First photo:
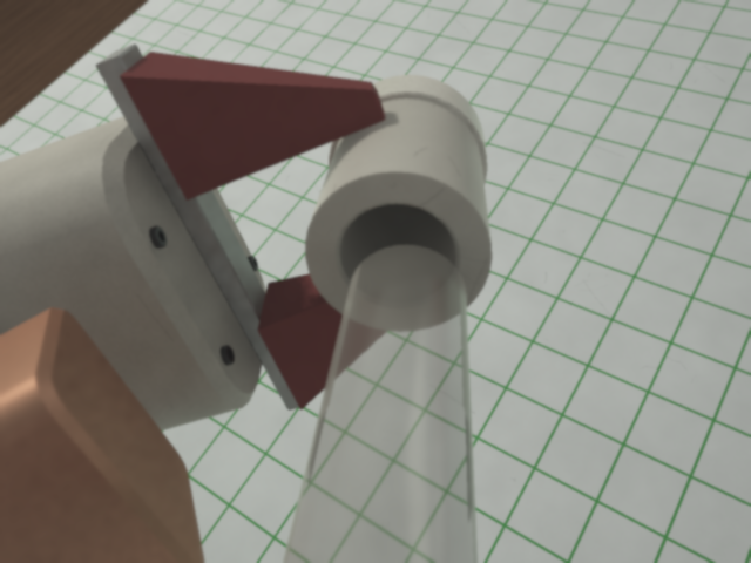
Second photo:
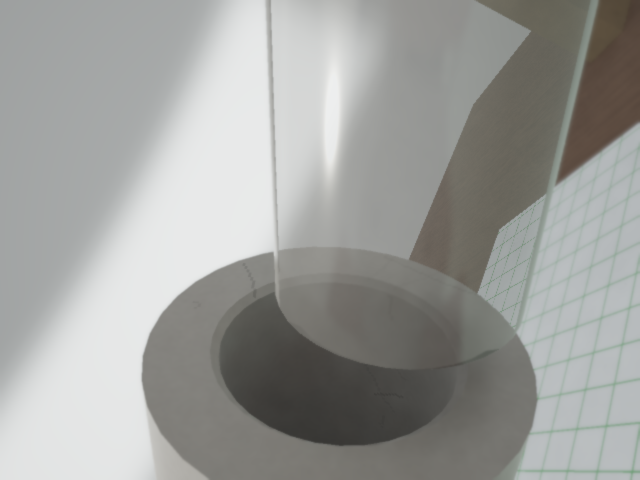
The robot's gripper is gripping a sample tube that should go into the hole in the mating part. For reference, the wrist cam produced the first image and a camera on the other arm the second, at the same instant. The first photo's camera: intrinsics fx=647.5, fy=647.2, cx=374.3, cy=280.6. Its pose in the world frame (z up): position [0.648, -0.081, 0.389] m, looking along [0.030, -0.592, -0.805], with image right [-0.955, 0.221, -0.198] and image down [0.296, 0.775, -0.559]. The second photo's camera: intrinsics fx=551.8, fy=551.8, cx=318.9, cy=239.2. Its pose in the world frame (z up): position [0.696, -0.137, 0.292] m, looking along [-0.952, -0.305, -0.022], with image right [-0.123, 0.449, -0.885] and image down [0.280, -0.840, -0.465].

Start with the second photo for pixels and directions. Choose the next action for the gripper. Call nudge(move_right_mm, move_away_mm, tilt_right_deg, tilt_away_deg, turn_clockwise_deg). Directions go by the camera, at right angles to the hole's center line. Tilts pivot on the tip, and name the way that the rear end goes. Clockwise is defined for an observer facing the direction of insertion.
nudge(-5.1, -1.2, 2, 0, 0)
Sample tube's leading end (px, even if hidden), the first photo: (407, 293)
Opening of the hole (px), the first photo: (397, 258)
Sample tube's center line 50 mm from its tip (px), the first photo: (388, 492)
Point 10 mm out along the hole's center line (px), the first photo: (394, 285)
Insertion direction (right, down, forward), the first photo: [0.09, -0.56, 0.83]
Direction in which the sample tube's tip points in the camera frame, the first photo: [0.10, -0.52, 0.85]
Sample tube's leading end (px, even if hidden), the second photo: (396, 294)
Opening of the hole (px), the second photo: (339, 343)
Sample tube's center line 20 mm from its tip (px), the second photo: (415, 85)
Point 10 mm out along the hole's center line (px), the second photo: (346, 258)
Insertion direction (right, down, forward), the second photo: [-0.05, 0.87, 0.50]
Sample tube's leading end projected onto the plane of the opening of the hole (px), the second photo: (389, 341)
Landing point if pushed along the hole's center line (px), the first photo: (409, 277)

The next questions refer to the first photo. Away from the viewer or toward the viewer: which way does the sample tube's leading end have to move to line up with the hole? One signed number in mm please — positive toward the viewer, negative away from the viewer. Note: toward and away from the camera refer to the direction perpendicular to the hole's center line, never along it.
4.4

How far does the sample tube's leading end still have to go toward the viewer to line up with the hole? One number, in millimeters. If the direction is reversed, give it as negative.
4.4
